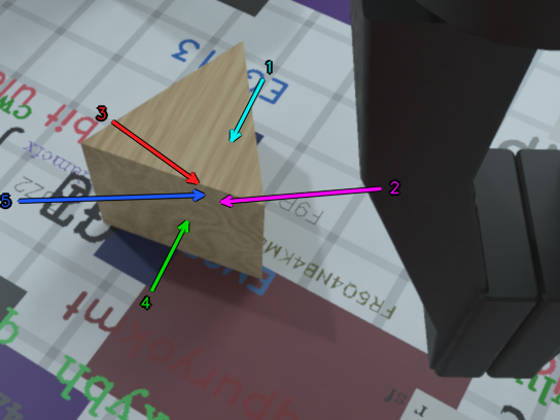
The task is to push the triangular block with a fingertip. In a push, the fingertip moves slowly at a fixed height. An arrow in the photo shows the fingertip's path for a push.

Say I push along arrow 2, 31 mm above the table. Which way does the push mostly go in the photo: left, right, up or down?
left

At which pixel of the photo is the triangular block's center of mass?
[199, 169]

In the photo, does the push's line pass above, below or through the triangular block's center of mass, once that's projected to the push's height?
Below it

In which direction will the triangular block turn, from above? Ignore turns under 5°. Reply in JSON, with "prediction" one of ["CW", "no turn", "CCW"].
{"prediction": "CW"}
